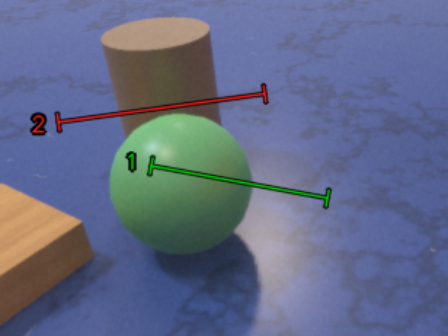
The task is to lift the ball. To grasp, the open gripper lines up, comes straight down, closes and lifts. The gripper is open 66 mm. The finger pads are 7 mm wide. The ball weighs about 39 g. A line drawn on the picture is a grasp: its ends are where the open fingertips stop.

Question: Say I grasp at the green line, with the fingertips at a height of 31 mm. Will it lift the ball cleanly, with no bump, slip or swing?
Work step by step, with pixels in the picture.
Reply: Open fingertips: (151, 165) and (327, 198)
Way in: a finger hits the ball at (141, 128).
Answer: No
